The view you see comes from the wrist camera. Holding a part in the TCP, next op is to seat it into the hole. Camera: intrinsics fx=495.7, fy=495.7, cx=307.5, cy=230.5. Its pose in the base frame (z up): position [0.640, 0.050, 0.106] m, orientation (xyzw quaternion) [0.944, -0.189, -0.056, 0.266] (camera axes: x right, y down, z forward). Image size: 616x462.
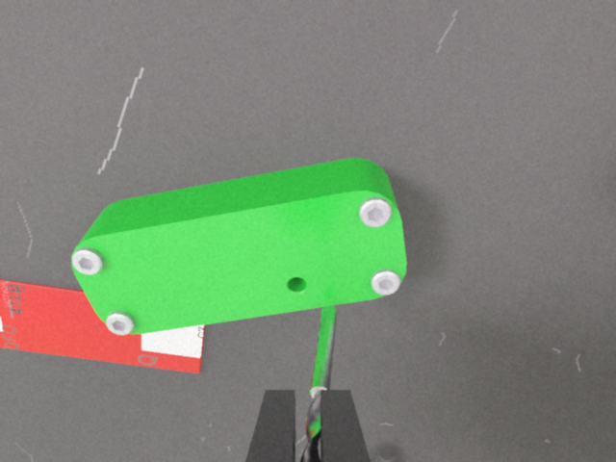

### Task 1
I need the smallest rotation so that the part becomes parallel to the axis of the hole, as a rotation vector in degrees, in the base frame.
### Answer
[6, 4, 0]
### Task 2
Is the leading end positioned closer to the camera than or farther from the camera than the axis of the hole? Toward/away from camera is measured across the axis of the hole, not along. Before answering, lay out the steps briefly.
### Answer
Leading end at x=329, y=311, hole at x=297, y=285
Gap along the axis ≈ 3.1 mm
Pushed straight in, it lands at x=329, y=302
Its miss has a component of 17.2 px farther from the camera
Scale that way ≈ 3.22 px/mm
Offset = 17.2 / 3.22 = 5.3 mm
=> farther
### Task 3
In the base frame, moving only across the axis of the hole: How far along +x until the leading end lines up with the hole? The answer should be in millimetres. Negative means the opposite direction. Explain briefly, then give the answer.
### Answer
Move right ≈ -7.8 mm, along [0.93, -0.38, 0.00]
Move farther from the camera ≈ -5.3 mm, along [-0.38, -0.93, 0.00]
x: -7.8 × 0.93 + -5.3 × -0.38 = -5.2 mm
=> -5.2
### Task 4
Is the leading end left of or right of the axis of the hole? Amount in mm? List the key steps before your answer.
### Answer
Leading end at x=329, y=311, hole at x=297, y=285
Gap along the axis ≈ 3.1 mm
Pushed straight in, it lands at x=329, y=302
Its miss has a component of 32.0 px right
Scale that way ≈ 4.1 px/mm
Offset = 32.0 / 4.1 = 7.8 mm
=> 7.8 mm right
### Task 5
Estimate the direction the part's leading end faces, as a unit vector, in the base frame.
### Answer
[0.07, -0.10, -0.99]
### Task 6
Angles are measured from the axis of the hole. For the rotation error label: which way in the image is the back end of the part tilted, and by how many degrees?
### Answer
Left, 6°
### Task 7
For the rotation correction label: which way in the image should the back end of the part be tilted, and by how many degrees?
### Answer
Right, 6°
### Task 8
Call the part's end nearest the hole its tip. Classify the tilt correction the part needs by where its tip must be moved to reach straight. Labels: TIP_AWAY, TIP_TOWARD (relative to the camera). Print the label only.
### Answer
TIP_TOWARD
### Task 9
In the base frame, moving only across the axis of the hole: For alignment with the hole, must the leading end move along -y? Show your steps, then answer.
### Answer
Move right ≈ -7.8 mm, along [0.93, -0.38, 0.00]
Move farther from the camera ≈ -5.3 mm, along [-0.38, -0.93, 0.00]
y: -7.8 × -0.38 + -5.3 × -0.93 = 7.9 mm
=> no
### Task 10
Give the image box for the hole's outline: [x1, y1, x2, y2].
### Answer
[287, 278, 306, 293]
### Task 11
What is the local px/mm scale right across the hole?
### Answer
4.1
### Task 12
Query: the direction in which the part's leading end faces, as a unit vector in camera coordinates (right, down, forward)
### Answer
[0.11, -0.47, 0.88]
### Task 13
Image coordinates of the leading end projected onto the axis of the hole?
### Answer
x=296, y=293
